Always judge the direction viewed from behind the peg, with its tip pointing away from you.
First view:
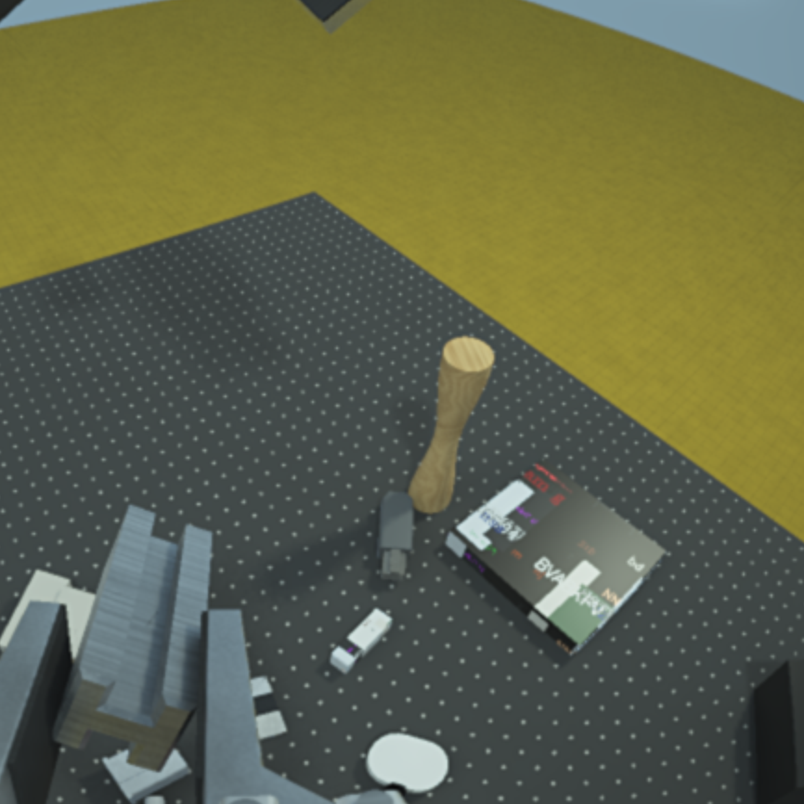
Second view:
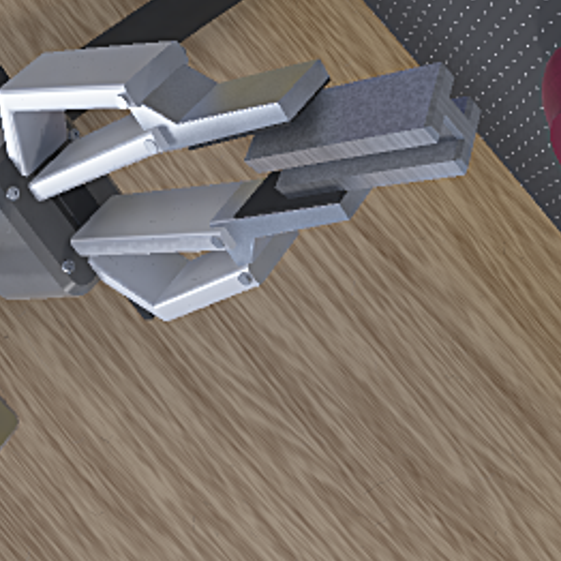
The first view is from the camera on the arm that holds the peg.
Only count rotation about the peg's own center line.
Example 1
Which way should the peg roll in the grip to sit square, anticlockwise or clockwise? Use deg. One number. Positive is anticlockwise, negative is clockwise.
20
